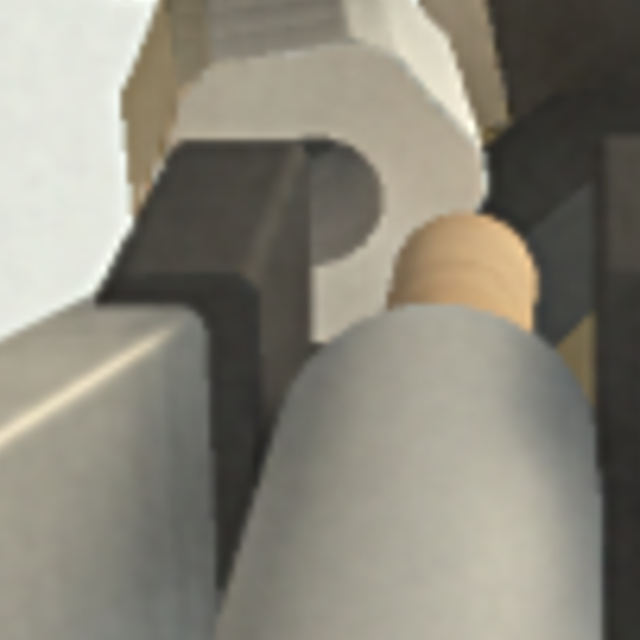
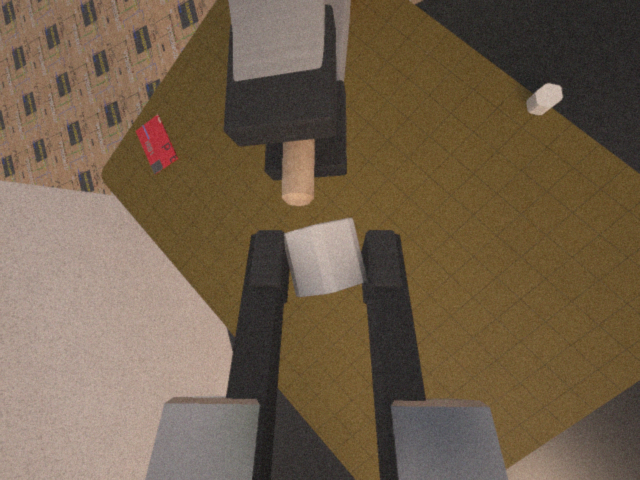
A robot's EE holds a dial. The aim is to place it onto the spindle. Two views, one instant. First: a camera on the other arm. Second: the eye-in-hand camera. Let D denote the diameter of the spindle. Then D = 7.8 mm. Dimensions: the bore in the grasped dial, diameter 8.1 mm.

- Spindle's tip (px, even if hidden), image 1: [464, 276]
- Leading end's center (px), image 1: [311, 202]
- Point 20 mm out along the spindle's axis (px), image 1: [477, 186]
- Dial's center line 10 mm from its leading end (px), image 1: [296, 127]
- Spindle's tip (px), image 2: [297, 202]
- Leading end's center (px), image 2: [317, 227]
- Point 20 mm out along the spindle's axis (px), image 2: [296, 286]
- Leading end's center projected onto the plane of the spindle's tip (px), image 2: [317, 211]
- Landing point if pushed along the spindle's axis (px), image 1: [305, 222]

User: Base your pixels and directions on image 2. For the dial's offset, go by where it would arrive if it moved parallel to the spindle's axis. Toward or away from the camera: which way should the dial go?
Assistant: Toward the camera

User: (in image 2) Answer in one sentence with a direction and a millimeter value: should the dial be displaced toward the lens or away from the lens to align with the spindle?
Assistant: It should be displaced 7.6 mm toward the lens.

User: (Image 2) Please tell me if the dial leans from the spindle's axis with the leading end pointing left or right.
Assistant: Left

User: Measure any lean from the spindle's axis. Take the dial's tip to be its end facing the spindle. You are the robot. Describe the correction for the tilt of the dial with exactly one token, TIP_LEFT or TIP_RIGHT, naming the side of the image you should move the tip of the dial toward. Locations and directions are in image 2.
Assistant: TIP_RIGHT

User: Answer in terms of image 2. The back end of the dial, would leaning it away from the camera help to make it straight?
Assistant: No
